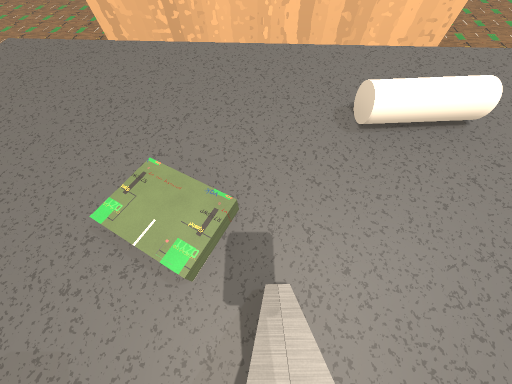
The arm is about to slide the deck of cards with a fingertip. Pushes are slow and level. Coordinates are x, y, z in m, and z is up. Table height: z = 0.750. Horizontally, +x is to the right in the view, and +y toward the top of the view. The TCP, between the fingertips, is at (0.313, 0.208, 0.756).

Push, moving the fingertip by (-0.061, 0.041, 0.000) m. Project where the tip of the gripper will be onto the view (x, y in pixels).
(190, 228)

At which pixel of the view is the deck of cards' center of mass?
(168, 212)

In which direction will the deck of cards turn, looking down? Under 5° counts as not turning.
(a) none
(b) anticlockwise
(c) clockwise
a
